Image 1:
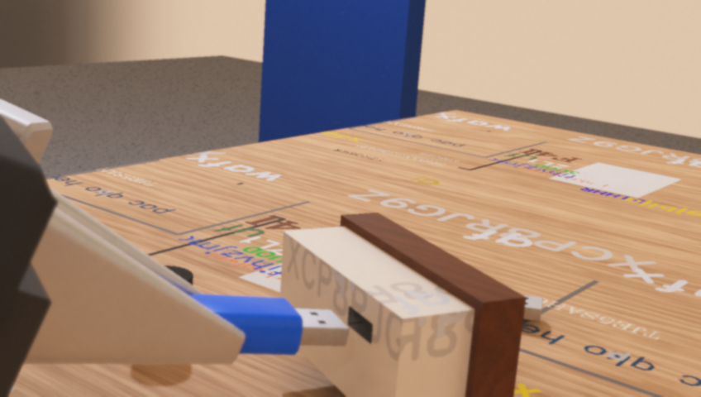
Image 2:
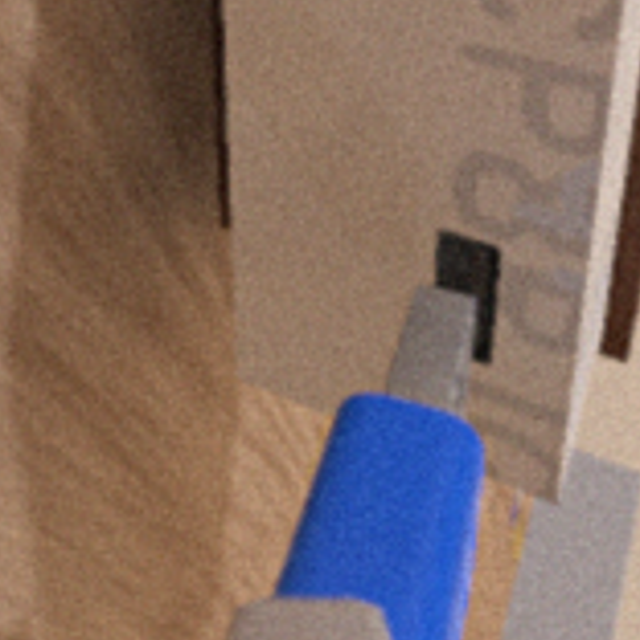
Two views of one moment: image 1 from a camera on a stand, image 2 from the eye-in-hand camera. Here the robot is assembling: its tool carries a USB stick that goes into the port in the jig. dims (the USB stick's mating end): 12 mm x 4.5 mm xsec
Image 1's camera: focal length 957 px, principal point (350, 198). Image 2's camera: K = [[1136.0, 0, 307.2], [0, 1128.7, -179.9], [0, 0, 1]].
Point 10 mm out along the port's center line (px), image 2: (423, 399)
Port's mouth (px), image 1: (359, 324)
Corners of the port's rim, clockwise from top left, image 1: (348, 305), (373, 324), (371, 344), (347, 324)
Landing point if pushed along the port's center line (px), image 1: (359, 325)
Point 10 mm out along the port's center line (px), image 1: (321, 329)
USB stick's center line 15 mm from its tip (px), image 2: (395, 529)

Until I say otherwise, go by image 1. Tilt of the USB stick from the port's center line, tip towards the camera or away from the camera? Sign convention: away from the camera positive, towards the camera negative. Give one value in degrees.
-2
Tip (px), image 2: (440, 353)
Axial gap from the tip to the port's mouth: 6 mm
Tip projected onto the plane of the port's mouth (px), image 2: (463, 298)
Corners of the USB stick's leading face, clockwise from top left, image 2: (416, 281), (477, 295), (464, 423), (406, 407)
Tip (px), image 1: (338, 327)
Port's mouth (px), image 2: (464, 298)
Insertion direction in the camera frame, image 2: [0.41, -0.37, 0.84]
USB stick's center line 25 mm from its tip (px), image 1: (236, 324)

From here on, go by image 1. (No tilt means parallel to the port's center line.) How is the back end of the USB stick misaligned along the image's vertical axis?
Tilted up

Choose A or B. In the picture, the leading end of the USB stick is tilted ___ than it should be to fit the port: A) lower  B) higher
A
